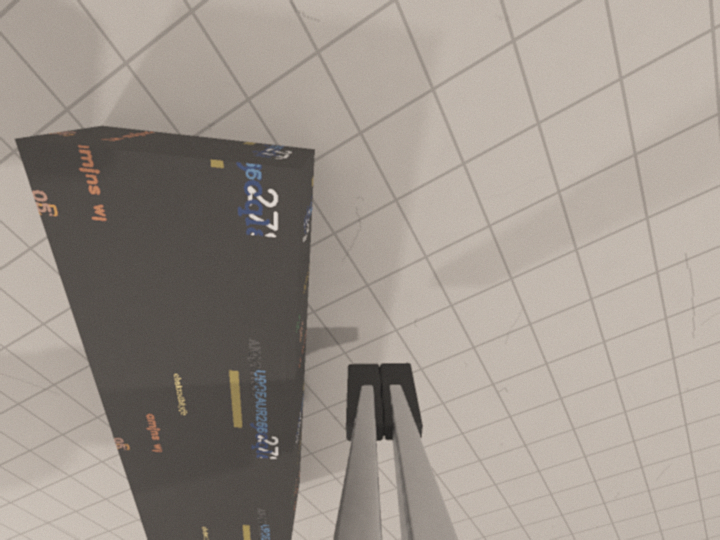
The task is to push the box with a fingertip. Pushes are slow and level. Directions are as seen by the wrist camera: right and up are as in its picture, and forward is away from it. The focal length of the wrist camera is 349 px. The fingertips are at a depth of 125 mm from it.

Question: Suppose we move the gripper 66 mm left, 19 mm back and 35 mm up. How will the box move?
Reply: It slides, and turns counterclockwise by about 30° (seen from above).

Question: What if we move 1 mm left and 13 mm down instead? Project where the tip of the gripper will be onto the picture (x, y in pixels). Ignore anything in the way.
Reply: (376, 406)

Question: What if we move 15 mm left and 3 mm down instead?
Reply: (336, 378)

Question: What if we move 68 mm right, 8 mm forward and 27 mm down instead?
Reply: (555, 435)

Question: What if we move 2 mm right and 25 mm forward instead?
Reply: (381, 353)
